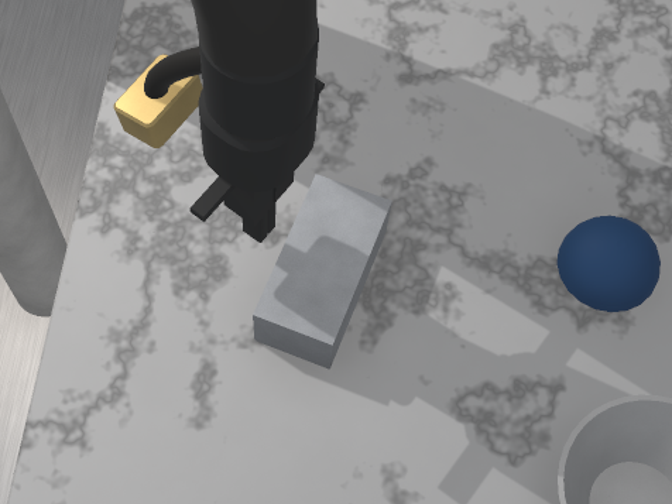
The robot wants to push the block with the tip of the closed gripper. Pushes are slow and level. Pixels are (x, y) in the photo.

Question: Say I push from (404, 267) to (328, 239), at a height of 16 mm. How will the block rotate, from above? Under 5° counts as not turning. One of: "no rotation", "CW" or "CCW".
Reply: CCW
